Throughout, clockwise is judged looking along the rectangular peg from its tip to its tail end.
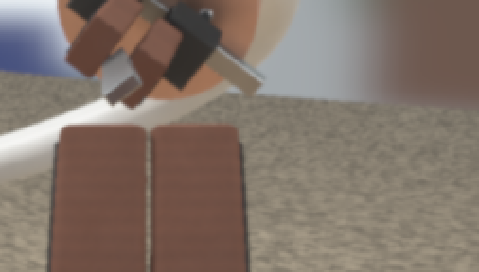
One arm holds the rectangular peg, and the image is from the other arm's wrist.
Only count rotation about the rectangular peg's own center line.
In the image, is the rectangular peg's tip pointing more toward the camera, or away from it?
toward

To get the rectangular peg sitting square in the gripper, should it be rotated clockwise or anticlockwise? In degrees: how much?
anticlockwise, 16 deg
